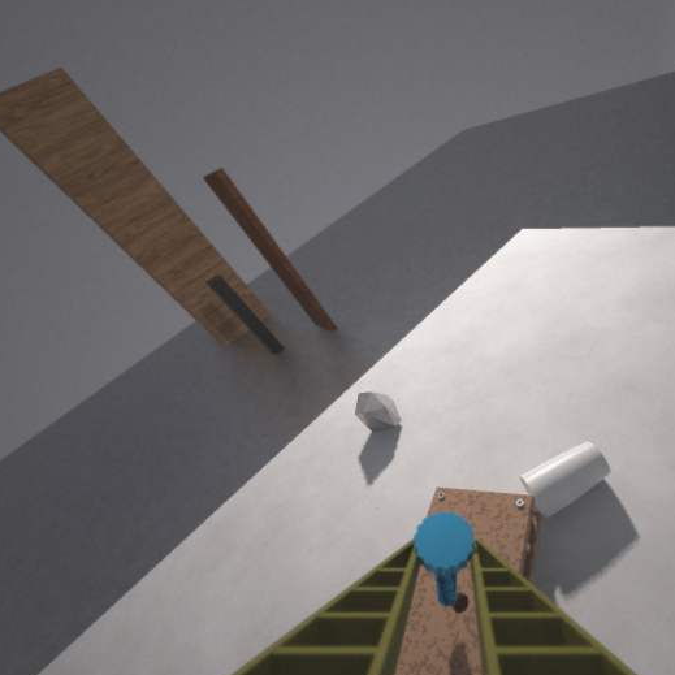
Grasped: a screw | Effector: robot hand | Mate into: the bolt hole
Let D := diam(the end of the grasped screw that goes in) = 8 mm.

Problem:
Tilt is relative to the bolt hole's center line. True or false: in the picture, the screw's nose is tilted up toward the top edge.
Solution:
False

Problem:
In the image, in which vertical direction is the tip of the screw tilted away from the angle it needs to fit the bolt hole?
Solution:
Down

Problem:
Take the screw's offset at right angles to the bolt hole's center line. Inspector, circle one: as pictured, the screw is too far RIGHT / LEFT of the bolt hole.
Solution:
Left

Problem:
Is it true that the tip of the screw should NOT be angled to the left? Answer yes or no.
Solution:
yes
